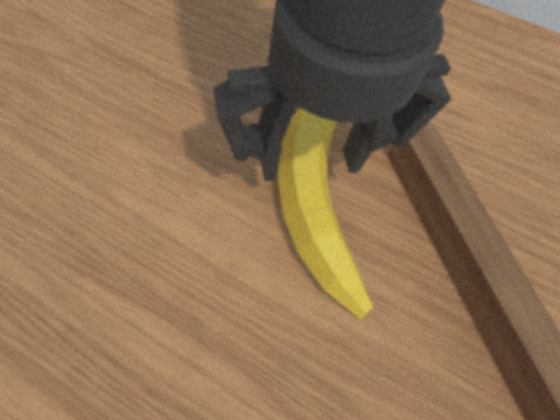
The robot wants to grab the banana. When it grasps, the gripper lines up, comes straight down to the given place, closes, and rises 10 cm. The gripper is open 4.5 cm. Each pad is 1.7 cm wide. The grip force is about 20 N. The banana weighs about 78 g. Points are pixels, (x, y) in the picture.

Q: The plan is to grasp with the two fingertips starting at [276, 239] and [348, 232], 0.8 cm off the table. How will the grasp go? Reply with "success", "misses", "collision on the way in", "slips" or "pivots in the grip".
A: success
